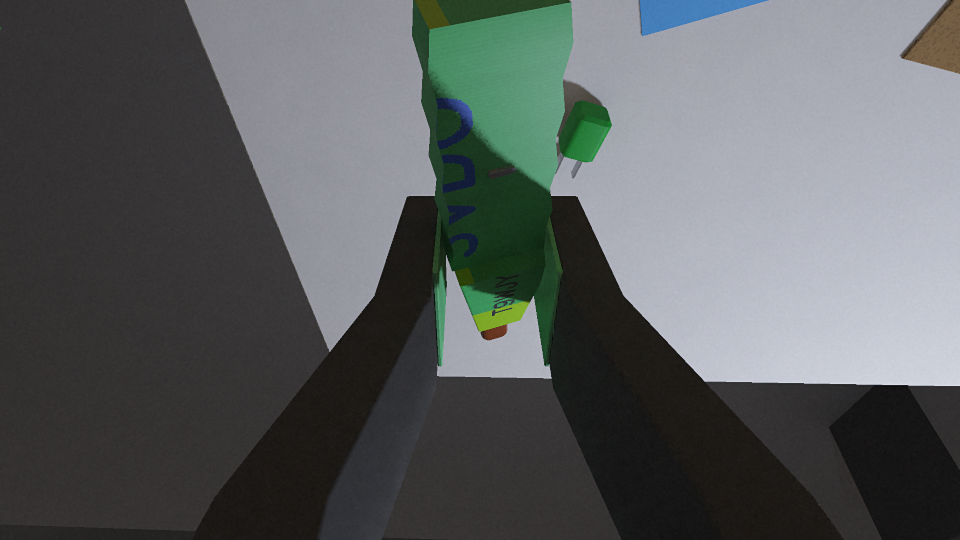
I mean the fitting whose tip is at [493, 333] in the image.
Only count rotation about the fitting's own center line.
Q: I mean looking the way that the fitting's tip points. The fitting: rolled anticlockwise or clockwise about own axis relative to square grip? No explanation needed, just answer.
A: Anticlockwise
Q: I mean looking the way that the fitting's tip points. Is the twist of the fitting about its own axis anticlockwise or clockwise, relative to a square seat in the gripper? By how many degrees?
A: 17° anticlockwise
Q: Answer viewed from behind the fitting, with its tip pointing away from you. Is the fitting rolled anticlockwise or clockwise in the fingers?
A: Anticlockwise
